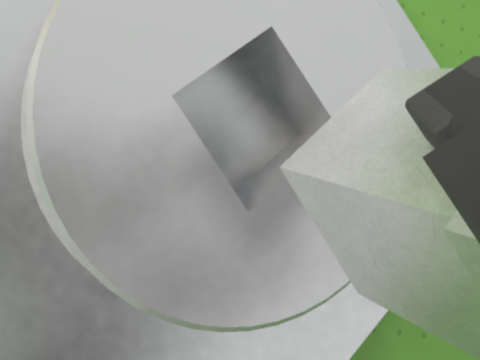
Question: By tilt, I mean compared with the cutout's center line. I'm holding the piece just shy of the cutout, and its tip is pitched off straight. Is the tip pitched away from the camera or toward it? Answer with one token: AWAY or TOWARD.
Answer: TOWARD

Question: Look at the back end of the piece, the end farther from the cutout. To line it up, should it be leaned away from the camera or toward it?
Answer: Toward it

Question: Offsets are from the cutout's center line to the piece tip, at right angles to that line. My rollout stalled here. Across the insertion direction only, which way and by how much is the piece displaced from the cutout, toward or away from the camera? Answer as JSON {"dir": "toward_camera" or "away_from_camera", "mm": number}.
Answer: {"dir": "away_from_camera", "mm": 11.0}

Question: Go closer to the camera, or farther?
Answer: Closer.

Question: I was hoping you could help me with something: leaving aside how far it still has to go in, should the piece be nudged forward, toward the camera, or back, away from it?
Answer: forward

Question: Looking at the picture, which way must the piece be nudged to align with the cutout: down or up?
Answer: Up

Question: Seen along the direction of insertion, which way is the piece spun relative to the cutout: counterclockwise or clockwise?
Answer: It's spun counterclockwise.

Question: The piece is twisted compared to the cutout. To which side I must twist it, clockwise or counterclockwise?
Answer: Clockwise

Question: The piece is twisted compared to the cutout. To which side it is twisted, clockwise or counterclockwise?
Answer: Counterclockwise

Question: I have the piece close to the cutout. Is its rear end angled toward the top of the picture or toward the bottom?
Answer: Bottom

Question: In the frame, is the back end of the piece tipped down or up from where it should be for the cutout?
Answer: down

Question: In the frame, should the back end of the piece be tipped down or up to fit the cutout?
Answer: up
